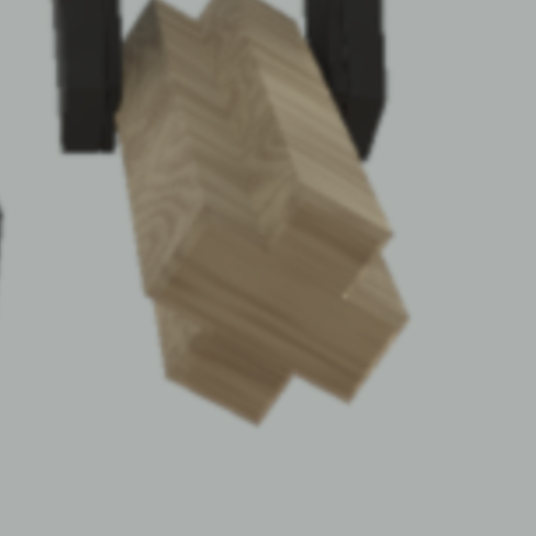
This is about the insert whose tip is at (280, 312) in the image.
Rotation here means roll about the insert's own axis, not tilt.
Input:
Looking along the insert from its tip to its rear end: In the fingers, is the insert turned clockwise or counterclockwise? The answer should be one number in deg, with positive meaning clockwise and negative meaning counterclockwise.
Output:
+29
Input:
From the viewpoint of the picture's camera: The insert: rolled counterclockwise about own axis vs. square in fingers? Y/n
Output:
No
